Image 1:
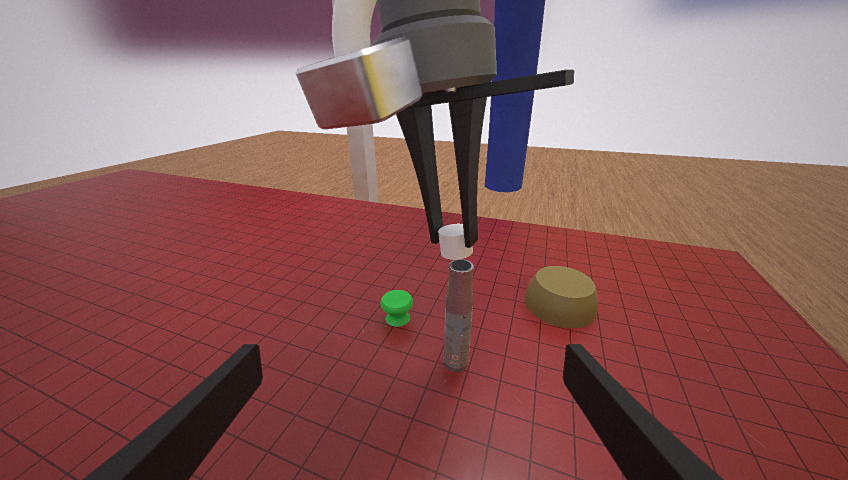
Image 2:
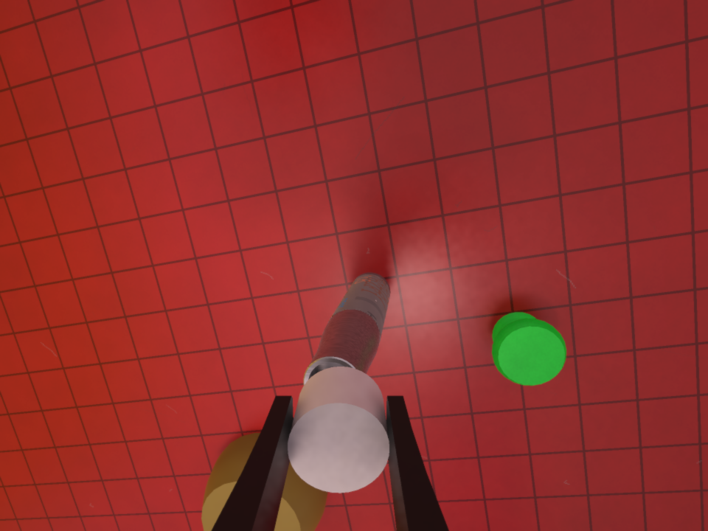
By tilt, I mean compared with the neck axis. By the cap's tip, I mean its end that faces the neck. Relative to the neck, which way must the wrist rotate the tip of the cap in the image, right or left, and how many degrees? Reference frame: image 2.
Right, 8.2 degrees
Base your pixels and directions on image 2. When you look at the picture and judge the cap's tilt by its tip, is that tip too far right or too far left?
The tip is too far left.
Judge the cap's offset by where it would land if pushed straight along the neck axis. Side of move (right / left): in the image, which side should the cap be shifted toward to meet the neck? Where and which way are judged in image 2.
Left
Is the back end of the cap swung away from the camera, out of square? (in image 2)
No
